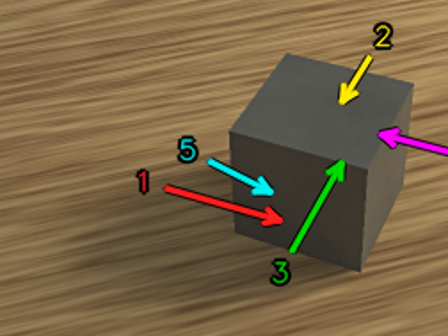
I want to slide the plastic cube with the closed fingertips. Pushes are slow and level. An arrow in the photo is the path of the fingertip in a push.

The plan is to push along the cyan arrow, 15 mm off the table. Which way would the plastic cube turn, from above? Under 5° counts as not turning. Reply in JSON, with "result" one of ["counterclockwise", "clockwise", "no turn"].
{"result": "counterclockwise"}
